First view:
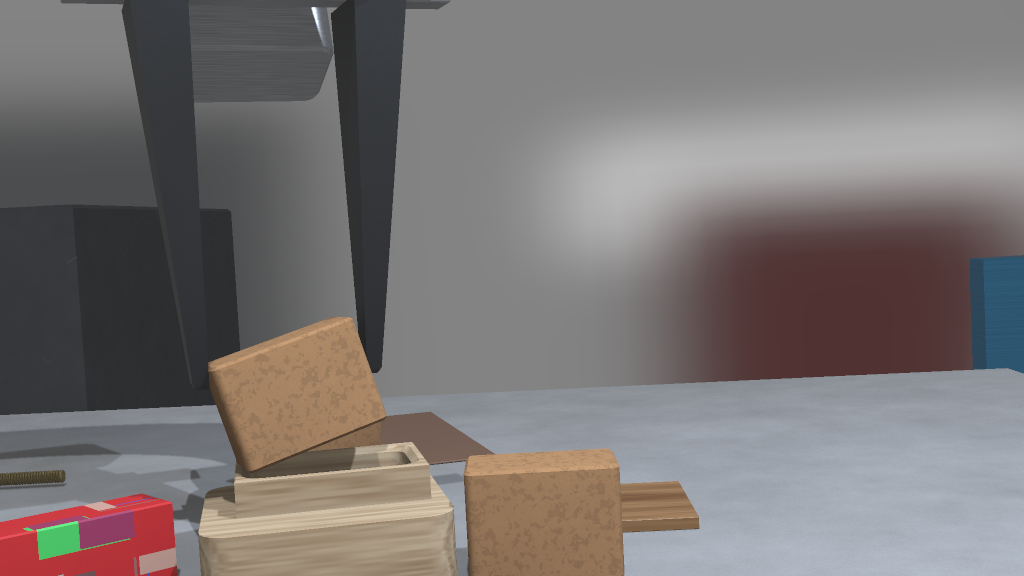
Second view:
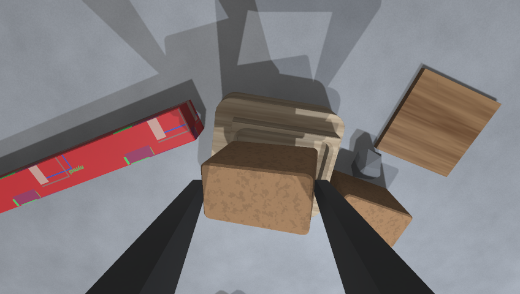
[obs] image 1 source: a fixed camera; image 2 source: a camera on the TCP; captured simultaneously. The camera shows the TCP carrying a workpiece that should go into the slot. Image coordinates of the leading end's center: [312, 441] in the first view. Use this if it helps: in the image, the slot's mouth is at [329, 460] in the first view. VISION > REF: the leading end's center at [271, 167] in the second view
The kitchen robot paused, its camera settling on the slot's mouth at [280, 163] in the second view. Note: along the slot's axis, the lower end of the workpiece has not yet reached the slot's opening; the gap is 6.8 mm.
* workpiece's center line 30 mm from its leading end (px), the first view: [281, 355]
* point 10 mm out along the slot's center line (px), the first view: [327, 430]
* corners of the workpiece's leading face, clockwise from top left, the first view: [240, 463], [367, 412], [386, 419], [251, 473]
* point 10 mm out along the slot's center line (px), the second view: [281, 171]
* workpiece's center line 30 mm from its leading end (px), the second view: [256, 193]
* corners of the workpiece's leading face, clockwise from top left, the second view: [232, 141], [316, 149], [312, 194], [233, 184]
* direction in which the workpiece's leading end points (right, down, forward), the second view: [0.27, -0.30, 0.92]
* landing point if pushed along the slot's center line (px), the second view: [271, 162]
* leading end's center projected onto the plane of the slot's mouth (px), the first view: [313, 462]
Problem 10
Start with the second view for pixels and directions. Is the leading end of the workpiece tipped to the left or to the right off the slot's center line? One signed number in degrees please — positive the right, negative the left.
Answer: 15
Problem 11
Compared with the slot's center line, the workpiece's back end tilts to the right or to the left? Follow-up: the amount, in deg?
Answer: left, 15 degrees
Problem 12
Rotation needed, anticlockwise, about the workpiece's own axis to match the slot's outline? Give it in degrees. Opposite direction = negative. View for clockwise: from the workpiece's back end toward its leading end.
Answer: -9
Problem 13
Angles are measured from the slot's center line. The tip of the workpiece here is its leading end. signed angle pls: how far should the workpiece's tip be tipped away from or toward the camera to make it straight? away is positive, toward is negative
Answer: -5°
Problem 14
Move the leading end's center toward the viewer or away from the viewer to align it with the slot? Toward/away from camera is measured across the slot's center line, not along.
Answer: away
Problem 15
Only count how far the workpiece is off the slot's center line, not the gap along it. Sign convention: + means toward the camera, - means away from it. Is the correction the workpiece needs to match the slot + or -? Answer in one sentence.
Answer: The correction is -.
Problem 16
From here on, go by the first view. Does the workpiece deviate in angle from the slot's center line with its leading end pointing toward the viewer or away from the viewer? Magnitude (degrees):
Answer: 0 degrees
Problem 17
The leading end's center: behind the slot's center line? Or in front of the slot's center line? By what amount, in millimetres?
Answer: in front, 0.3 mm
